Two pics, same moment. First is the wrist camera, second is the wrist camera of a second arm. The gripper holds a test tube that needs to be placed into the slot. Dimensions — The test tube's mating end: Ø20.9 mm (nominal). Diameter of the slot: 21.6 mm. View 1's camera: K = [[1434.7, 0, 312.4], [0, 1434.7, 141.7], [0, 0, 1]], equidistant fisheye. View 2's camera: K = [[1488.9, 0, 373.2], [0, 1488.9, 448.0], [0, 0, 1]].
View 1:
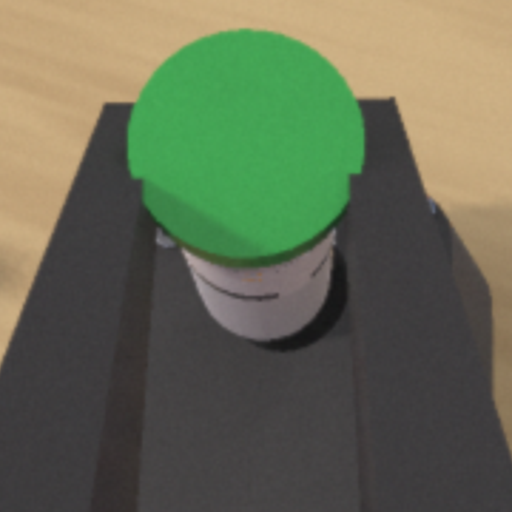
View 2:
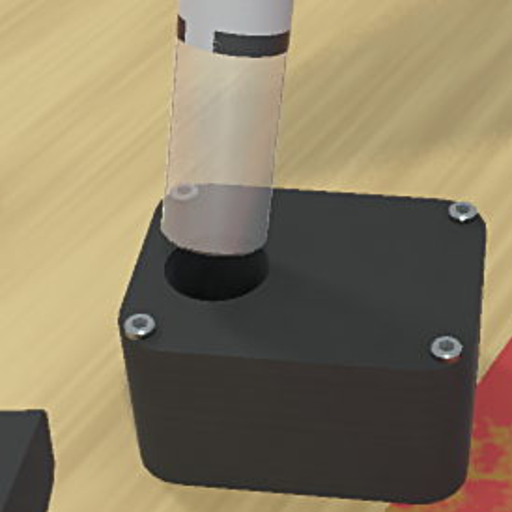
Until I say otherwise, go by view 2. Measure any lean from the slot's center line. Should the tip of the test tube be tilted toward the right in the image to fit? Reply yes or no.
yes

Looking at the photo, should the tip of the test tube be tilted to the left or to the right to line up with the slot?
To the right.

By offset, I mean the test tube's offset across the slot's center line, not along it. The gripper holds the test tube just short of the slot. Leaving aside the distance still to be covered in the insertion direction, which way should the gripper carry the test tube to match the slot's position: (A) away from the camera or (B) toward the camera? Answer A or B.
A

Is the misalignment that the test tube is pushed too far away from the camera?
No

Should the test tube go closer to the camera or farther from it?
Farther

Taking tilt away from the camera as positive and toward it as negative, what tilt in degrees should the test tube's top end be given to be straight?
-15°

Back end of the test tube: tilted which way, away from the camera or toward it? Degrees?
Away from the camera, 15°

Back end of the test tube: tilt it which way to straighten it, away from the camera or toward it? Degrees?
Toward the camera, 15°
